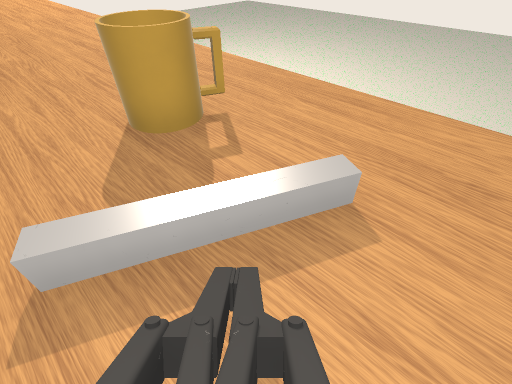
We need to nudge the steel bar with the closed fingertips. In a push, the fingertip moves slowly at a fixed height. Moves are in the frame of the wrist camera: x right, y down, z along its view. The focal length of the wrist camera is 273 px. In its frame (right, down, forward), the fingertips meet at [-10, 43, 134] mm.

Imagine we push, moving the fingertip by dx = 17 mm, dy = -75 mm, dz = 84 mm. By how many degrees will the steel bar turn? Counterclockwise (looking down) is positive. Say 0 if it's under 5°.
29

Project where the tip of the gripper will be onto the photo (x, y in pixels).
[264, 152]

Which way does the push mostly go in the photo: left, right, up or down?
up

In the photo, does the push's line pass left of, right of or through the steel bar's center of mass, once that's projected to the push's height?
Right of it

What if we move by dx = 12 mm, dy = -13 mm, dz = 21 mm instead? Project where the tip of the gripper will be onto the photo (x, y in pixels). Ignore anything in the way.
[260, 245]

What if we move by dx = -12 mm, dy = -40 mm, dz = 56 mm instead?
[225, 196]
